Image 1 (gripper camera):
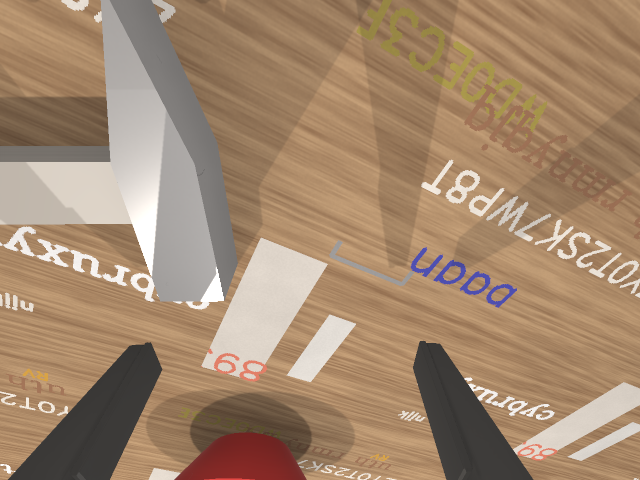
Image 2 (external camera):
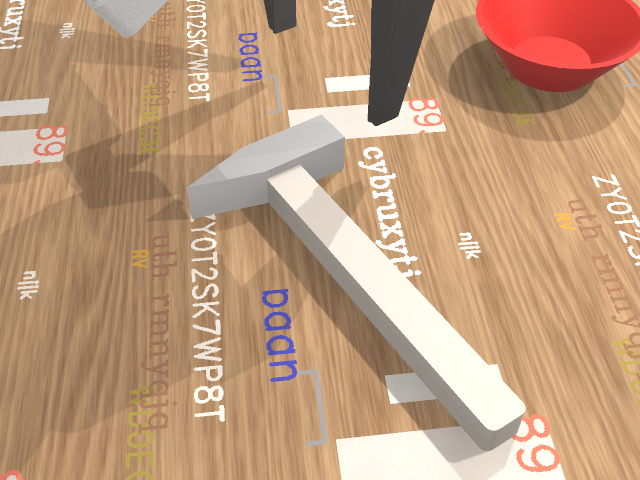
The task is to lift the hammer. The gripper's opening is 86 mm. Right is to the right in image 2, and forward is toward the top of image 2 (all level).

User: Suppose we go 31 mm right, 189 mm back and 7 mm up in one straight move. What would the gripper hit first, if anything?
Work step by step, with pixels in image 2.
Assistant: Path of the gripper's tip: (329, 71) to (421, 377)
Height above the table: 27 mm to 35 mm
Nothing is in the way.
Answer: Nothing
